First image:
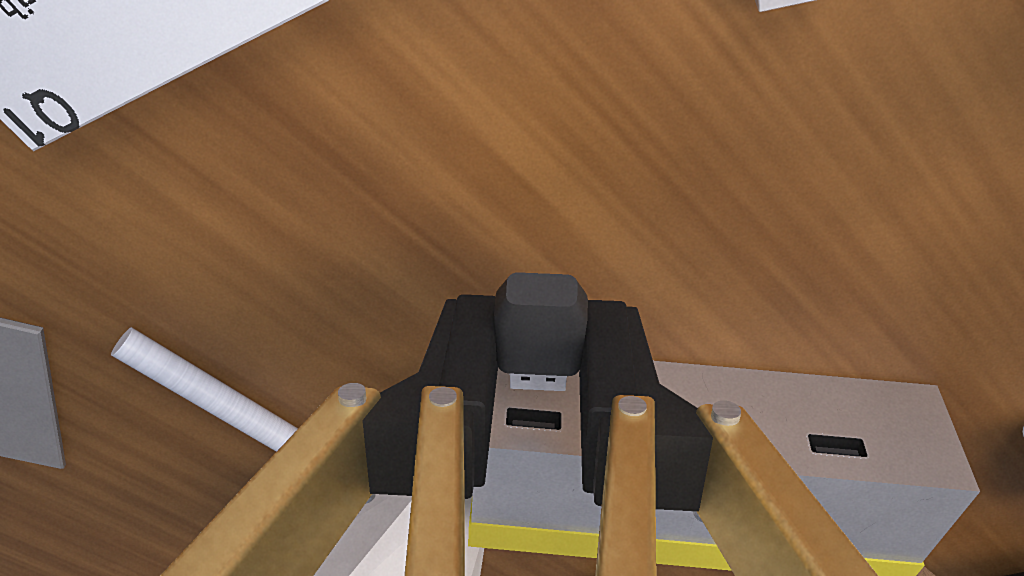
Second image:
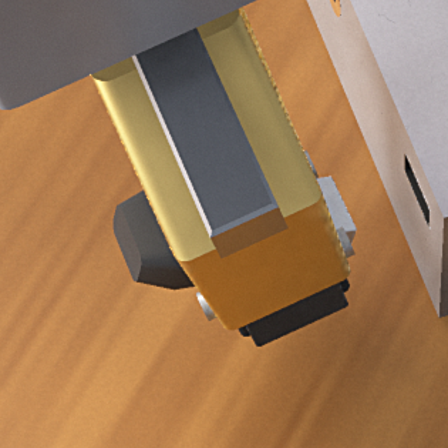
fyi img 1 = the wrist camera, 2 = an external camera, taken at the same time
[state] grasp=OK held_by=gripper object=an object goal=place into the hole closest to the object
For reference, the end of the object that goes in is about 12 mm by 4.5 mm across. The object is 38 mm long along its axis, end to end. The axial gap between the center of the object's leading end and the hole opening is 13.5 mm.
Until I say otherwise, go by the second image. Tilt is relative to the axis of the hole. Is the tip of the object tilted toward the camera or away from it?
away
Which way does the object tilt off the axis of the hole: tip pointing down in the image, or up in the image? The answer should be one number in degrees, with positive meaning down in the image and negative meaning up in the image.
6
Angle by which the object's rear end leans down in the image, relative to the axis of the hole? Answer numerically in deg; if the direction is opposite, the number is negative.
-6
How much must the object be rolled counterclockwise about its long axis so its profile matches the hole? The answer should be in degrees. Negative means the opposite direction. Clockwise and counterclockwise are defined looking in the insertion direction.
-1
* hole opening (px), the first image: (533, 418)
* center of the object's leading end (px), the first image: (538, 381)
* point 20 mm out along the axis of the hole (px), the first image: (541, 360)
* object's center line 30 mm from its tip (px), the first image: (540, 312)
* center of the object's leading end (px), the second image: (341, 210)
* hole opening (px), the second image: (417, 190)
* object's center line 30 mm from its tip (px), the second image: (174, 236)
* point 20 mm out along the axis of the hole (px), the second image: (304, 220)
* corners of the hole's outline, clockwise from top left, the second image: (405, 152), (429, 210), (429, 228), (404, 170)
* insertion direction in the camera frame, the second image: [0.94, -0.26, 0.21]
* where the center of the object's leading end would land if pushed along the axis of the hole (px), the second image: (417, 190)
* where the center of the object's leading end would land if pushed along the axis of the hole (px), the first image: (533, 419)
